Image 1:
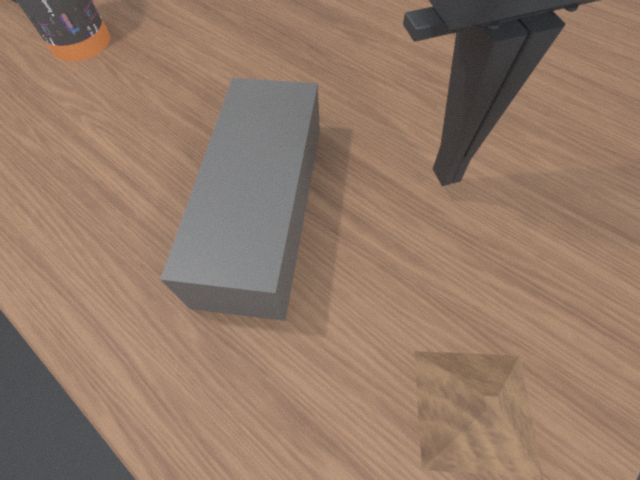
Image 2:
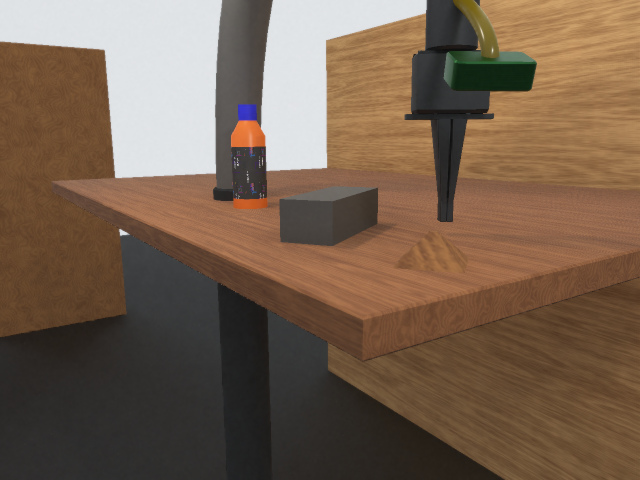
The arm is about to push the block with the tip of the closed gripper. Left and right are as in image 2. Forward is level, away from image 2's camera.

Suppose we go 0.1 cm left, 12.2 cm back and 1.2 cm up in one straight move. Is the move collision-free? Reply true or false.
true
